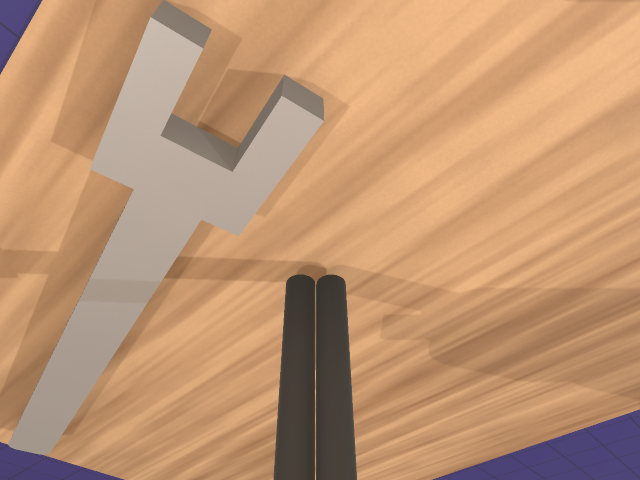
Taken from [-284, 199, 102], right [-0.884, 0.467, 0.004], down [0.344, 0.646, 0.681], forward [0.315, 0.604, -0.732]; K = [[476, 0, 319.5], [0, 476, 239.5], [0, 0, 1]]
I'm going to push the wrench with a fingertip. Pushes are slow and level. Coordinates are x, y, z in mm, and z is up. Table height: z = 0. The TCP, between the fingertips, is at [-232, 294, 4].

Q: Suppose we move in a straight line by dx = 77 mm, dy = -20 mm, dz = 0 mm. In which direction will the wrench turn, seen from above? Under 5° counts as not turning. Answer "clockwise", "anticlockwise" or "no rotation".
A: no rotation

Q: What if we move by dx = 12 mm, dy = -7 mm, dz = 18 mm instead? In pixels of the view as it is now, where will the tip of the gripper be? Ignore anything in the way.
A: [265, 329]

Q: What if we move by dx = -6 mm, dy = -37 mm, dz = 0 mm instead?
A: [268, 188]
